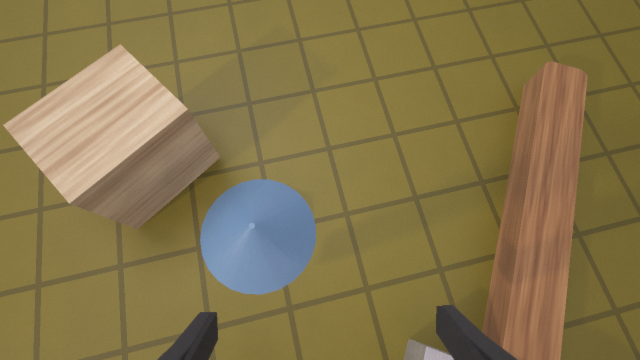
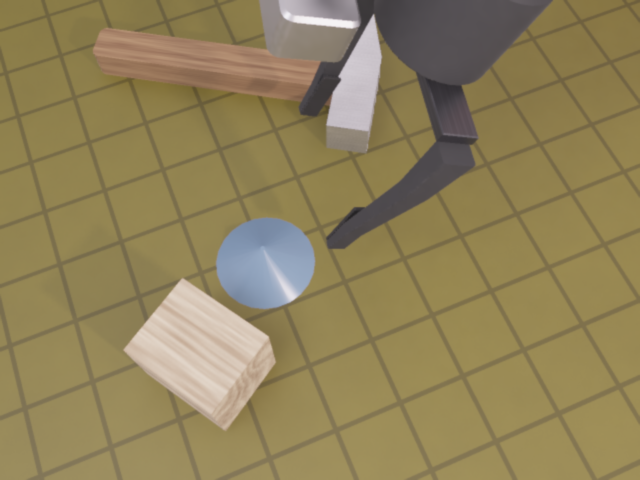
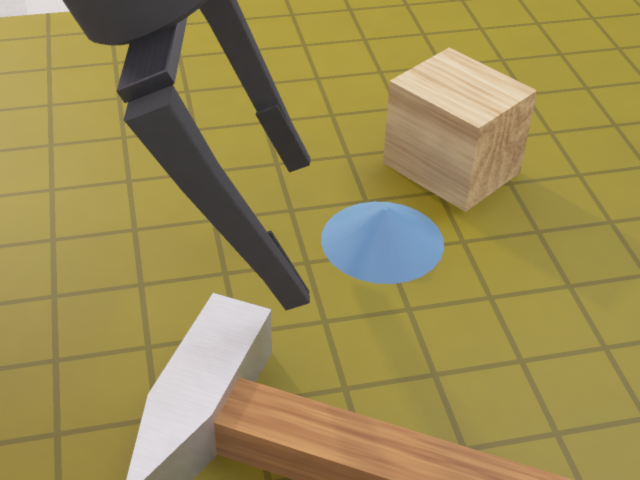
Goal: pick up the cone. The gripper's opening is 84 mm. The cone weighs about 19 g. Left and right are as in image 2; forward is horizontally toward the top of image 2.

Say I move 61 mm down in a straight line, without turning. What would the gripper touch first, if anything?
The hammer
